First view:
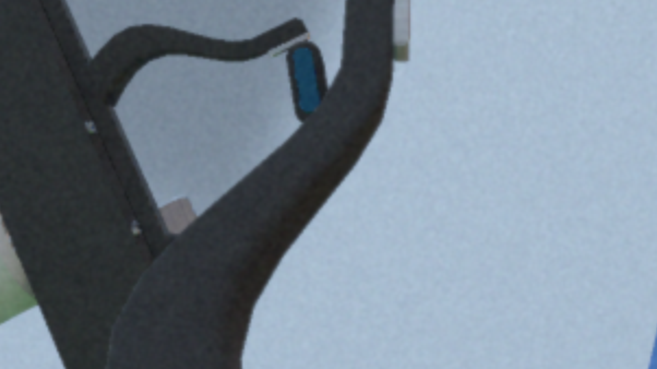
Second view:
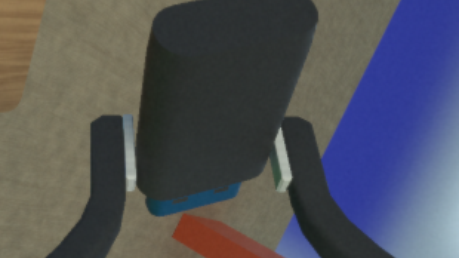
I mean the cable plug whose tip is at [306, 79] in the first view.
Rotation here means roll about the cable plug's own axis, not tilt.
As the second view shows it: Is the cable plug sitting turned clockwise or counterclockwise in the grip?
counterclockwise
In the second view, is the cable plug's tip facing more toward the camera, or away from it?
away
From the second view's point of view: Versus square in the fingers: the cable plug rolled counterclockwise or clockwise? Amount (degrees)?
17° counterclockwise
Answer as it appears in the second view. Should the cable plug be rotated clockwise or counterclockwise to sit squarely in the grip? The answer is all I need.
clockwise
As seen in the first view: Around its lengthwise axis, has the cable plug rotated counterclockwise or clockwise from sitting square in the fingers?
clockwise
